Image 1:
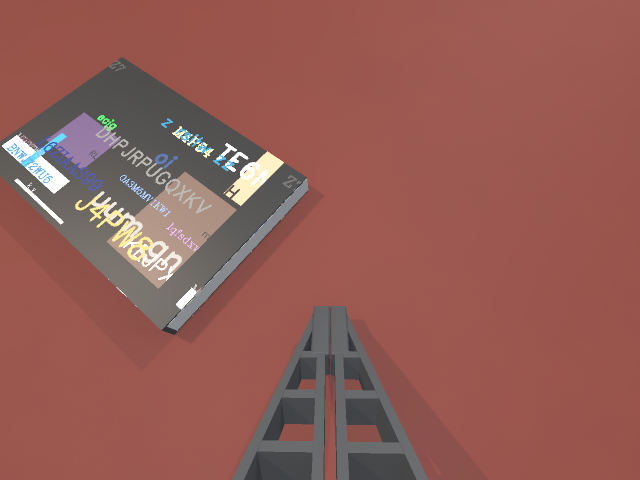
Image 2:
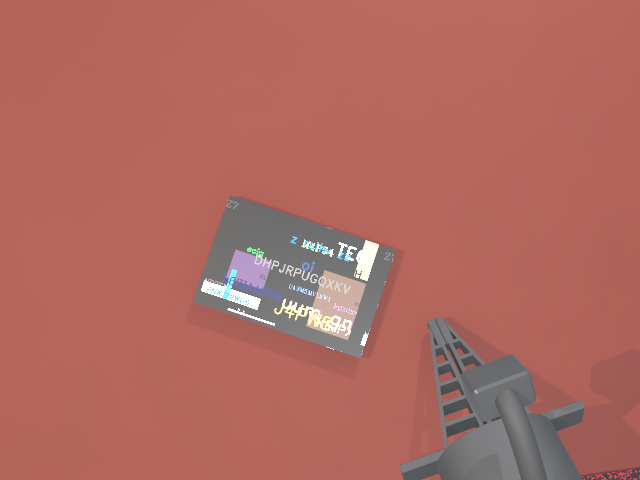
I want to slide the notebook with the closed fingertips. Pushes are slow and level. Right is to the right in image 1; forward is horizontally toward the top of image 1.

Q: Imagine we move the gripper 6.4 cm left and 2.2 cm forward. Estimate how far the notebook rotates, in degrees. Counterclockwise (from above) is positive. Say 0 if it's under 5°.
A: -9
